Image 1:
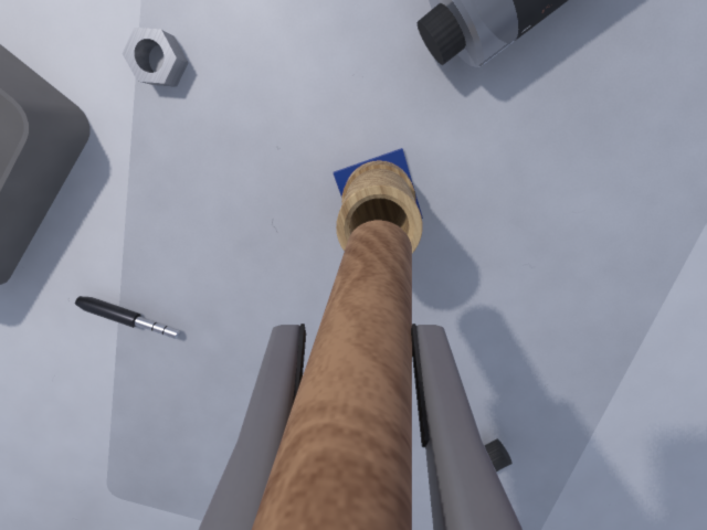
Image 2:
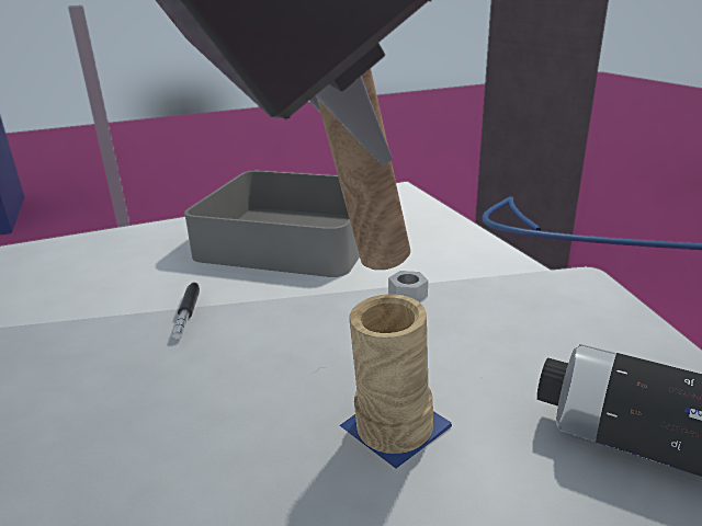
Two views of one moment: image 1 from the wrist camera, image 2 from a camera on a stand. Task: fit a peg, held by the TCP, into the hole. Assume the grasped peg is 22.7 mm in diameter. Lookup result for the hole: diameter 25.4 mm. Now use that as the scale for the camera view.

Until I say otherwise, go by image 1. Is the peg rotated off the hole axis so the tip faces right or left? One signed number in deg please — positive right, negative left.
5
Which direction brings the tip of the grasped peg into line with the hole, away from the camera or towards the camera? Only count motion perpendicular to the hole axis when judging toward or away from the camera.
away
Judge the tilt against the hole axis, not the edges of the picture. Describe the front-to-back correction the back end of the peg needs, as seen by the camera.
Leaning toward the camera
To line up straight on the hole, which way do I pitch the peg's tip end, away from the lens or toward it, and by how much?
Away from the lens, 8°
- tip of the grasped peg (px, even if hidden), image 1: (379, 248)
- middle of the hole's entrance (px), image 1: (379, 228)
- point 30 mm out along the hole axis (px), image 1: (379, 252)
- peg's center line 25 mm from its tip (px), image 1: (373, 285)
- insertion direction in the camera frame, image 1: [0.06, -0.36, 0.93]
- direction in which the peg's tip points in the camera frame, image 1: [0.13, -0.48, 0.87]
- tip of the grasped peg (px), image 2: (386, 259)
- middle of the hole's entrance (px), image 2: (387, 314)
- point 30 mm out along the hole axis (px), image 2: (383, 258)
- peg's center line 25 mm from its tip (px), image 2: (374, 208)
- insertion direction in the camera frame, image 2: [0.09, 0.87, 0.48]
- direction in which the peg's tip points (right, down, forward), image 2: [0.24, 0.86, 0.46]
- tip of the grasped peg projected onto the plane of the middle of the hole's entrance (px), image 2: (390, 313)
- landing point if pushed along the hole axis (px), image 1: (379, 225)
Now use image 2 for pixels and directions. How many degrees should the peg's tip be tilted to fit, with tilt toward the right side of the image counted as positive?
-9°
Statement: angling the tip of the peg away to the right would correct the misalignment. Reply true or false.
false
